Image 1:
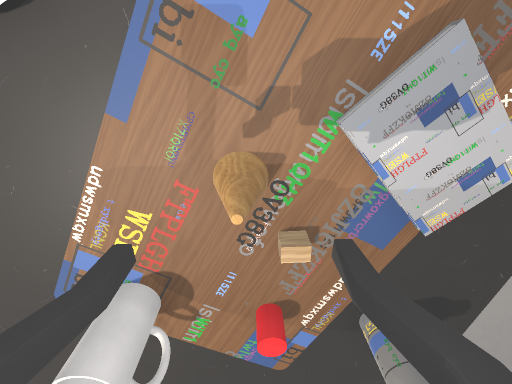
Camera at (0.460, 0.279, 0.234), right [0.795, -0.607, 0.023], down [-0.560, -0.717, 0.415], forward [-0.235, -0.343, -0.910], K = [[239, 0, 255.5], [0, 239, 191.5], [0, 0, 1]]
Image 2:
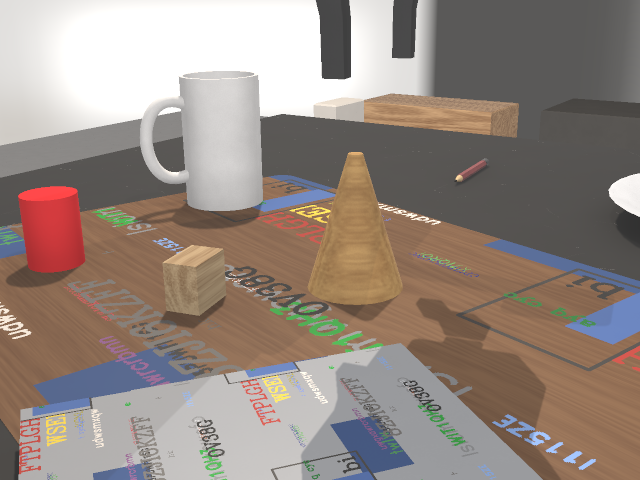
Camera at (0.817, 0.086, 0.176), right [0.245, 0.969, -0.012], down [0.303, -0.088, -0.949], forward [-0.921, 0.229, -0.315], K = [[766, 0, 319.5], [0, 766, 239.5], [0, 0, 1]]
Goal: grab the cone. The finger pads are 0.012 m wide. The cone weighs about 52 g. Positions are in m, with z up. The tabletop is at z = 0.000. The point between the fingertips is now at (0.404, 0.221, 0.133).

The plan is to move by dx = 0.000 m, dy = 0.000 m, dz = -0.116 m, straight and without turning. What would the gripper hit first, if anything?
Nothing

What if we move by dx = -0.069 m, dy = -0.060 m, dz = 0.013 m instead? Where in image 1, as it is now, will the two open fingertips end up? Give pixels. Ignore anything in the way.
(124, 381) and (290, 376)

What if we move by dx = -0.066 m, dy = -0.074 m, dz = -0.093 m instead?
(186, 271) and (285, 268)
